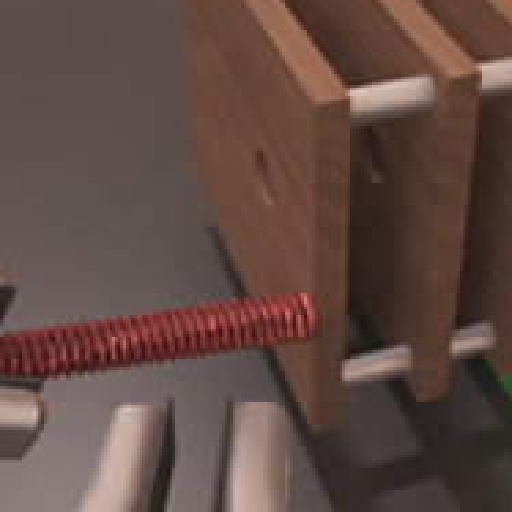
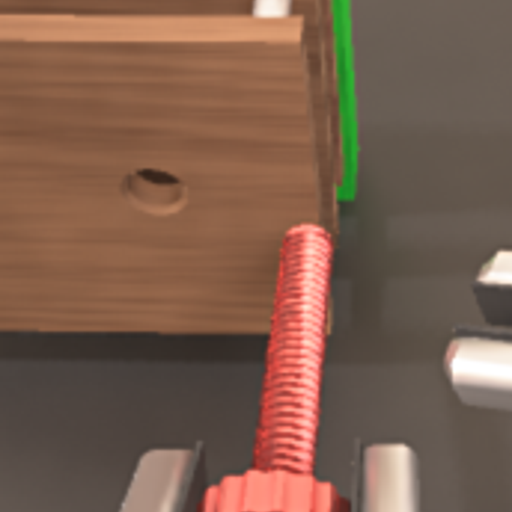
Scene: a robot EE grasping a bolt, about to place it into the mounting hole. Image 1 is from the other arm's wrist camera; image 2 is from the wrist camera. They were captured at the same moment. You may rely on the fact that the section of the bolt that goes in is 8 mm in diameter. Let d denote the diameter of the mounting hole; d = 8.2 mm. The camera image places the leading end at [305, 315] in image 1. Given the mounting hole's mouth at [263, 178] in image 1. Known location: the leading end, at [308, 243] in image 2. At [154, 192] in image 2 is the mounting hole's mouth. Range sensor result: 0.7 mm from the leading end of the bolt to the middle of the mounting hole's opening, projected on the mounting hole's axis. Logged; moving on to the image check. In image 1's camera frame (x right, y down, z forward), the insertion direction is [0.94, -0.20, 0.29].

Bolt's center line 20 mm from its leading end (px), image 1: [179, 334]
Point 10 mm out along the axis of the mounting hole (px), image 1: [204, 190]
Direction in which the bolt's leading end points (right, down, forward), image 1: [0.92, -0.08, 0.39]
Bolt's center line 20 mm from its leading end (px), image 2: [297, 336]
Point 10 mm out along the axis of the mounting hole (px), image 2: [142, 244]
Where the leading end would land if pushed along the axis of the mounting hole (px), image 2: [308, 239]
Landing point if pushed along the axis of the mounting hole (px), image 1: [309, 314]
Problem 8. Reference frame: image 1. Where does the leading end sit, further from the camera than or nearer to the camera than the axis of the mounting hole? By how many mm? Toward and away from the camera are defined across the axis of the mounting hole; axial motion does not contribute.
9.3 mm nearer
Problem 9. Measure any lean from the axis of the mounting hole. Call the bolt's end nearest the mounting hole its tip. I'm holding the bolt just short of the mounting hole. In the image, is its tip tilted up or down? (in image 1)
Down
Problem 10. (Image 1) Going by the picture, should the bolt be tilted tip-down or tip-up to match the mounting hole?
tip-up
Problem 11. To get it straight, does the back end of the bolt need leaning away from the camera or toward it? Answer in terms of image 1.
Away from the camera
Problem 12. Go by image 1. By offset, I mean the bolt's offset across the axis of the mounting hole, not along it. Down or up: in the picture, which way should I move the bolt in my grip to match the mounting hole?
up
